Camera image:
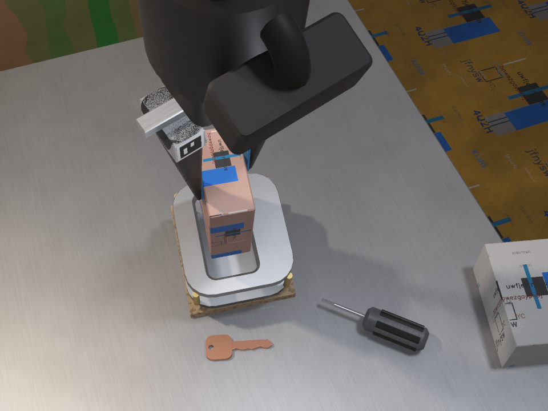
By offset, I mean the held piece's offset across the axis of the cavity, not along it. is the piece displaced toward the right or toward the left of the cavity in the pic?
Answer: toward the left
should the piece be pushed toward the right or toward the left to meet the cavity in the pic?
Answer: toward the right
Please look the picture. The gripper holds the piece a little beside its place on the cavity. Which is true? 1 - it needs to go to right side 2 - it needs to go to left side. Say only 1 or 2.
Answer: 1
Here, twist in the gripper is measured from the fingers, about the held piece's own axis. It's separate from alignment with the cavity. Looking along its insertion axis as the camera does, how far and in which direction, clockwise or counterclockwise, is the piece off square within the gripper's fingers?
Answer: It's 23° clockwise off square in the fingers.
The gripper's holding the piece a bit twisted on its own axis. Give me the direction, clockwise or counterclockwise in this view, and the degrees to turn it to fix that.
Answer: Counterclockwise, 23°
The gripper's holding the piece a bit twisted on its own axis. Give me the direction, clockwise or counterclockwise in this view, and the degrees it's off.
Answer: Clockwise, 23°
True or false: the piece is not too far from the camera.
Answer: False
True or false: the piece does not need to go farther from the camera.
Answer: True
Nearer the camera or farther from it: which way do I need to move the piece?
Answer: Nearer the camera.
